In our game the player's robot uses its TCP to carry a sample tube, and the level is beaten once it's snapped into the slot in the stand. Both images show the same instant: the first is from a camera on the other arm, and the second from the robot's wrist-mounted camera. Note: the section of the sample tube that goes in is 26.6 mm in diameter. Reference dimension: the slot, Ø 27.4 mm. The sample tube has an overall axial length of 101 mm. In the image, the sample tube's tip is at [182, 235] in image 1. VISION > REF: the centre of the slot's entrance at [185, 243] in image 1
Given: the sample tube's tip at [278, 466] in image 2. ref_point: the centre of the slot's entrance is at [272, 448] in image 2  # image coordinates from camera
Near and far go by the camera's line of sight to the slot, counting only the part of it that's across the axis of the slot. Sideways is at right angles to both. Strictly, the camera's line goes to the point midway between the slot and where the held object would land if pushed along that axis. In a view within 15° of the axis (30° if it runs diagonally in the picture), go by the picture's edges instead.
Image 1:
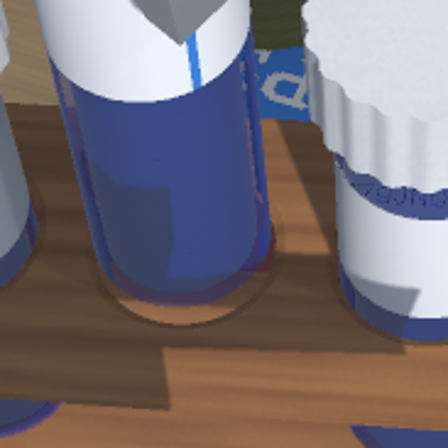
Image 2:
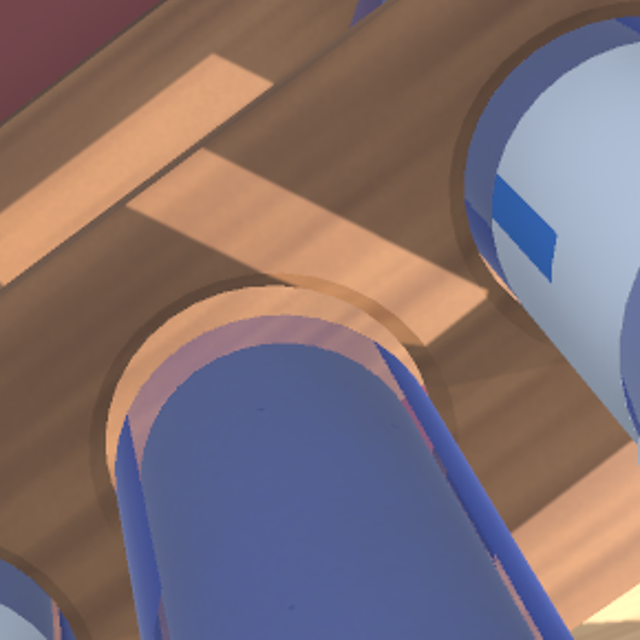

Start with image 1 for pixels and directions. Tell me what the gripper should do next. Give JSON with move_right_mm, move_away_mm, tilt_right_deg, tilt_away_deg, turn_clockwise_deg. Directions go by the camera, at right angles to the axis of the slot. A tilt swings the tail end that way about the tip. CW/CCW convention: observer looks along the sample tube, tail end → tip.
{"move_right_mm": 0.2, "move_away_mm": 0.2, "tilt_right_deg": 0, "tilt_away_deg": 0, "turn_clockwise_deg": 0}
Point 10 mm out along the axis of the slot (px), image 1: [179, 205]
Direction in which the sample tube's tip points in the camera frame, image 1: [0.04, 0.47, 0.88]
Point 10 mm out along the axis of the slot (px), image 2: [296, 513]
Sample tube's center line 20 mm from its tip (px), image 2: [332, 612]
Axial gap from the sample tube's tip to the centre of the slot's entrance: 0.0024 m
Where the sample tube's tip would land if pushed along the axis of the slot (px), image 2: [272, 451]
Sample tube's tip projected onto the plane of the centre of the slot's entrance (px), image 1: [184, 244]
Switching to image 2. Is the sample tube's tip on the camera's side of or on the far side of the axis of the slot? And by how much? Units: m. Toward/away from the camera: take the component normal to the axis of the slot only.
Far side, 0.0002 m
